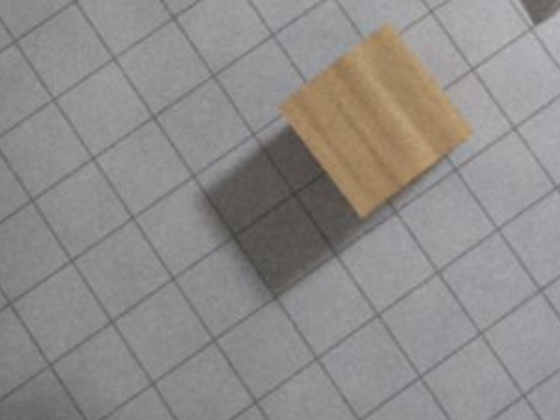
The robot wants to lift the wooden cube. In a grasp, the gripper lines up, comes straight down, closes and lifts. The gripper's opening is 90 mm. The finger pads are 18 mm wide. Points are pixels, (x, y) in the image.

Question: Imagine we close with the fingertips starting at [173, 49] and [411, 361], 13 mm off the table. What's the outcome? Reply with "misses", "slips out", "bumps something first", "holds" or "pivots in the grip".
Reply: misses
